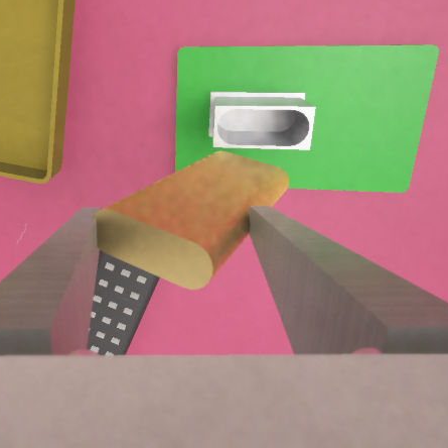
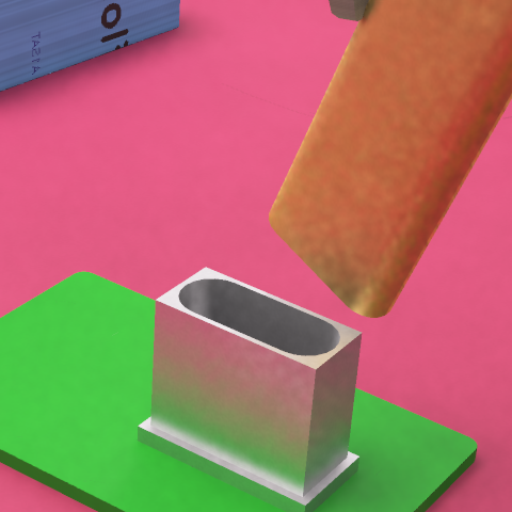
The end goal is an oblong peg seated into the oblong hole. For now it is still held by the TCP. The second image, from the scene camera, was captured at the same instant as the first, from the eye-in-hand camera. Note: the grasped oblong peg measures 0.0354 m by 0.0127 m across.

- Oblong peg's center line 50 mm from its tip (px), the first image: [204, 204]
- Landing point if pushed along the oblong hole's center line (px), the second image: [326, 292]
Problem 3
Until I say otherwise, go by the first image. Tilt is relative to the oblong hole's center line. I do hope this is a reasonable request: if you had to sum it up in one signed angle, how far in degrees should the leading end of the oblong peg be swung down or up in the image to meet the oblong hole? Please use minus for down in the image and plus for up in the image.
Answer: +2°
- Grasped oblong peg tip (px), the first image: [246, 173]
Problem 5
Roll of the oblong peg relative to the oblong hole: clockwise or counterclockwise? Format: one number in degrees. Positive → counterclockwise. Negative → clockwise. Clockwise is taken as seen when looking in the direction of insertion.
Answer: -10
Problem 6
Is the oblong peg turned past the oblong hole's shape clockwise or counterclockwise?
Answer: clockwise
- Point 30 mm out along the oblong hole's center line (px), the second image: [268, 191]
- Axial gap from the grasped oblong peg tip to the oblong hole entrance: 8 mm
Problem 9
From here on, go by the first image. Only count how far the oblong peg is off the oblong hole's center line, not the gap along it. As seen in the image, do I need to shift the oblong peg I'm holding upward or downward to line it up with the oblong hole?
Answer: upward
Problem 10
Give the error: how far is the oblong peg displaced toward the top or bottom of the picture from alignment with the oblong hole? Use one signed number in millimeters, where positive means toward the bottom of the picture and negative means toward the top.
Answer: +18 mm
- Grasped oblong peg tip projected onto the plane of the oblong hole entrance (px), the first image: [245, 167]
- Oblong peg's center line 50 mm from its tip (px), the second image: [419, 87]
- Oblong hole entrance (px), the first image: [262, 127]
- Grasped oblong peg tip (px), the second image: [330, 259]
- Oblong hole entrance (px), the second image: [258, 316]
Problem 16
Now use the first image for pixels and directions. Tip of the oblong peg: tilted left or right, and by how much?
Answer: Right by 20°
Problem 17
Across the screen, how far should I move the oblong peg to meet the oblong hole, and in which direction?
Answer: 6 mm to the right
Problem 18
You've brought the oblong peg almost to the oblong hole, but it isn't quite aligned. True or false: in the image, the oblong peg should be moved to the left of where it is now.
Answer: False
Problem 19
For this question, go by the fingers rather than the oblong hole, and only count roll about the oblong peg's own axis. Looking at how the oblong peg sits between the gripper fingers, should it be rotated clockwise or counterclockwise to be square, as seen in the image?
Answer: Counterclockwise
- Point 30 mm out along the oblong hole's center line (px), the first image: [271, 143]
